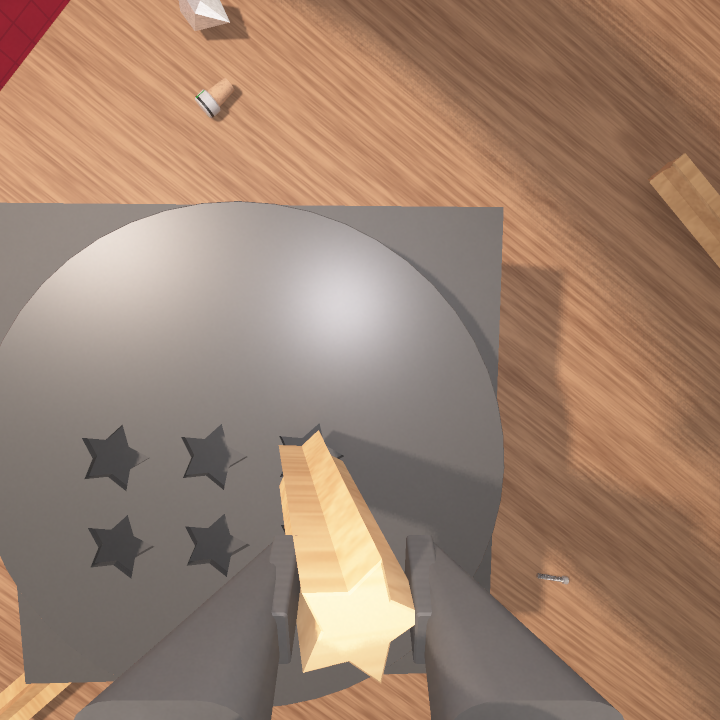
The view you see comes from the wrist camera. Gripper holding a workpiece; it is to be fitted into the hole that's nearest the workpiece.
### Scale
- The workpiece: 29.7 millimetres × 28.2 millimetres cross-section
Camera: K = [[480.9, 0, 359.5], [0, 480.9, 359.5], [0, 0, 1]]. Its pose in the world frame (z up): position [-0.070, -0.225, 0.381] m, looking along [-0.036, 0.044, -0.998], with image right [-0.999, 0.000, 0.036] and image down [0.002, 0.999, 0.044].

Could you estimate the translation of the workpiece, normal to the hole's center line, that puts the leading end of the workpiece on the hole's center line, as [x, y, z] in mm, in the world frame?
[0.4, 0.3, 0.0]

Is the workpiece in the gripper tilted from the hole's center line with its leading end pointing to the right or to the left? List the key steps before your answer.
Leading end at (307, 463)
50 mm back along its center line: (322, 510)
If it were straight, that would be at (297, 511)
The difference has a component of 24.8 px to the right
At about 2.94 px/mm, that's 24.8 / 2.94 = 8.4 mm
Its tail end leans asin(8.4 / 50) = 10° that way, so its leading end points to the left
=> Left

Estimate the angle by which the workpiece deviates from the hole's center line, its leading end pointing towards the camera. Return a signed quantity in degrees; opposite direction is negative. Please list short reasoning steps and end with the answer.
Leading end at (307, 463)
50 mm back along its center line: (322, 510)
If it were straight, that would be at (297, 511)
The difference has a component of 5.7 px nearer to the camera
At about 2.82 px/mm, that's 5.7 / 2.82 = 2.0 mm
Its tail end leans asin(2.0 / 50) = 2° that way, so its leading end points further from the camera
=> -2

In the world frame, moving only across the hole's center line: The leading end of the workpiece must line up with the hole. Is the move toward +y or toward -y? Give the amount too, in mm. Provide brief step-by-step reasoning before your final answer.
Move to the right ≈ -0.3 mm, along [-0.98, 0.22, -0.02]
Move further from the camera ≈ 0.3 mm, along [0.22, 0.97, -0.07]
y: -0.3 × 0.22 + 0.3 × 0.97 = 0.2 mm
=> 0.2 mm +y

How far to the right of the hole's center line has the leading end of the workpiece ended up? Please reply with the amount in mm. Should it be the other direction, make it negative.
+0.3

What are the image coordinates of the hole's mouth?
(308, 456)

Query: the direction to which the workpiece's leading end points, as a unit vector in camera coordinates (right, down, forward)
[-0.21, -0.11, 0.97]

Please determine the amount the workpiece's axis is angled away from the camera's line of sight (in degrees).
19

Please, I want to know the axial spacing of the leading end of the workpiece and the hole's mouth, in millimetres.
10.4
